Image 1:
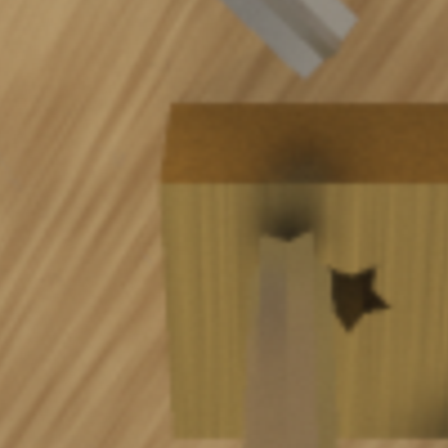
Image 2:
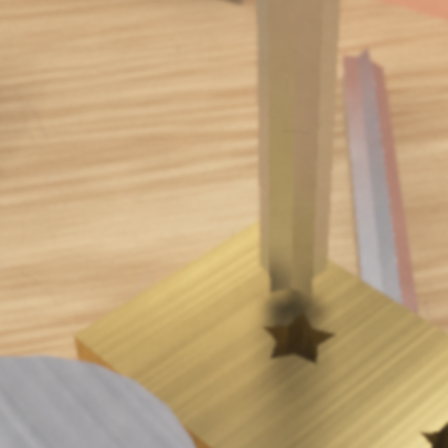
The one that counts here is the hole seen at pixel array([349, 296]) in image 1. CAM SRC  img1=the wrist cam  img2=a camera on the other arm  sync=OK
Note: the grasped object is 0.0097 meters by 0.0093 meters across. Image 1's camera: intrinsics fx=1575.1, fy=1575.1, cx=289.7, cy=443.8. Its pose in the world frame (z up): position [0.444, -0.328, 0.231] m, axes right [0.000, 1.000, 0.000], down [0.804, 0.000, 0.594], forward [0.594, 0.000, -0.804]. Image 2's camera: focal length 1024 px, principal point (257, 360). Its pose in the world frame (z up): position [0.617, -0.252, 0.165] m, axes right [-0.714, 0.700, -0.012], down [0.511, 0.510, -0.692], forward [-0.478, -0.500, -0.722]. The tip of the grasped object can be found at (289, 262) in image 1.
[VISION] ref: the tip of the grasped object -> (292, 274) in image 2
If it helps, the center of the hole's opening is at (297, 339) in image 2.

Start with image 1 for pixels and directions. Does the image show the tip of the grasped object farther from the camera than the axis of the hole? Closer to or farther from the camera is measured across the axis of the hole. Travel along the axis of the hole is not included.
no
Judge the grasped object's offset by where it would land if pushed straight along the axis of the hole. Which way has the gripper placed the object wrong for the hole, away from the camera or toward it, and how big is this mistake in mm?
Toward the camera, 7 mm.
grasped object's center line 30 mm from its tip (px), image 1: (289, 408)
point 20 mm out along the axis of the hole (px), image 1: (355, 389)
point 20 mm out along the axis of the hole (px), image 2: (300, 225)
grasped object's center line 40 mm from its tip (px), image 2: (297, 12)
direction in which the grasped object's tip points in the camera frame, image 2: [0.01, 0.69, 0.72]
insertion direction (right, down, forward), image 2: [0.01, 0.69, 0.72]
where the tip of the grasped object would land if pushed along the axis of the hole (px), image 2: (292, 290)
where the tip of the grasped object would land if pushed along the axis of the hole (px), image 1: (289, 249)
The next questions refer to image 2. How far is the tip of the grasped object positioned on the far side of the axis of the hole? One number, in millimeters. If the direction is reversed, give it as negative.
10
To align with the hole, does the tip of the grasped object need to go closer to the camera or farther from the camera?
closer
